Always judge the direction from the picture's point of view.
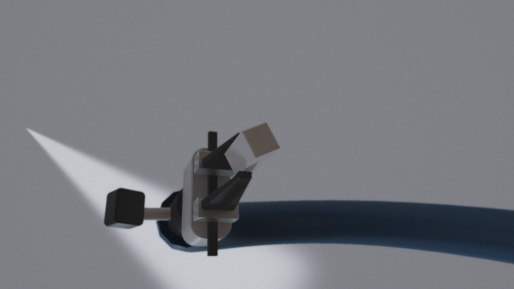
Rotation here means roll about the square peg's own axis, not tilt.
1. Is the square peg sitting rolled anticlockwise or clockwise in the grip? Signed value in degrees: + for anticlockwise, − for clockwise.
27
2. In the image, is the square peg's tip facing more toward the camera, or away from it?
Toward
